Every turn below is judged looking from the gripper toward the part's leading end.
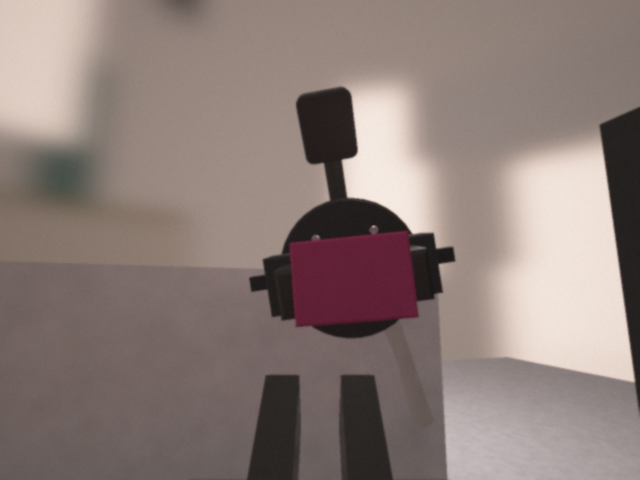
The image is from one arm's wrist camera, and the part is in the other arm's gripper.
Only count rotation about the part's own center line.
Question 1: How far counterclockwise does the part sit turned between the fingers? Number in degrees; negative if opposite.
3.2

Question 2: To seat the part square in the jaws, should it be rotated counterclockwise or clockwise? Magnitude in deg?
3.2 degrees clockwise

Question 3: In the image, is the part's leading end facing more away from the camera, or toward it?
Toward
